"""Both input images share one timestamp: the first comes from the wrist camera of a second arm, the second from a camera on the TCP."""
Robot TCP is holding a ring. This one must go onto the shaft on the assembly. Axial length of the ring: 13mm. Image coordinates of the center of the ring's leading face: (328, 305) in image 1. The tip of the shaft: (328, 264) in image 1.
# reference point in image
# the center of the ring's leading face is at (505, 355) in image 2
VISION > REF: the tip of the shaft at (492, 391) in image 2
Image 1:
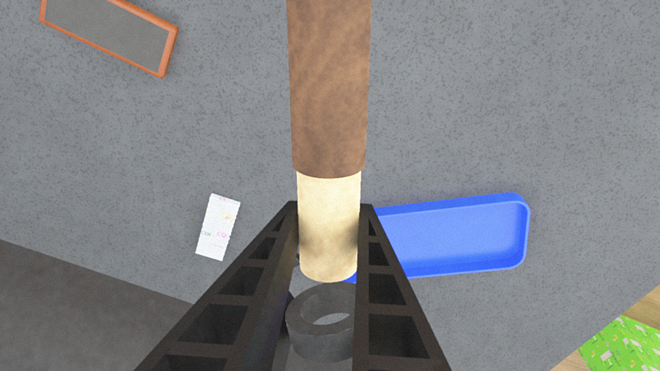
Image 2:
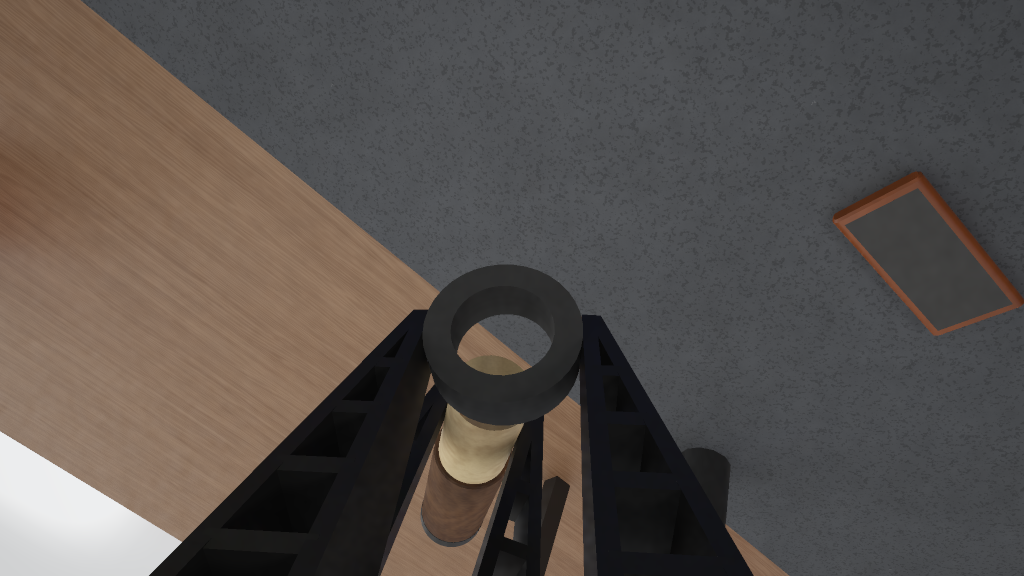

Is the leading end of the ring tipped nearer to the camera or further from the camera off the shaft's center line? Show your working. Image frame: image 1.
Leading end at (328, 305)
10 mm back along its center line: (332, 325)
If it were straight, that would be at (328, 323)
The difference has a component of 1.7 px nearer to the camera
At about 1.66 px/mm, that's 1.7 / 1.66 = 1.0 mm
Its back end leans asin(1.0 / 10) = 6° that way, so its leading end points further from the camera
Answer: Further

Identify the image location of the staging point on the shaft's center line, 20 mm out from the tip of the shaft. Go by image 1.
(328, 303)

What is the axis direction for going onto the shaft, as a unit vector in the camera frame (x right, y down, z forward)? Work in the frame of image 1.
[0.00, -0.91, -0.41]

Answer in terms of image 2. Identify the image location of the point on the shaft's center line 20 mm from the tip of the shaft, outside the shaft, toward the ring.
(504, 356)

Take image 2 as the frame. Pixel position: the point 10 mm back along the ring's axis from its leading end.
(503, 335)

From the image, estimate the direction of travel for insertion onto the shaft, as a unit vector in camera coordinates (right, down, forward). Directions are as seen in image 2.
[-0.17, 0.58, 0.80]

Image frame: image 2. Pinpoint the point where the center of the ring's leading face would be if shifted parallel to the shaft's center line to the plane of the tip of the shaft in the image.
(492, 392)

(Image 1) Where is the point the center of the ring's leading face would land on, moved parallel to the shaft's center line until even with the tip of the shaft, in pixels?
(328, 264)
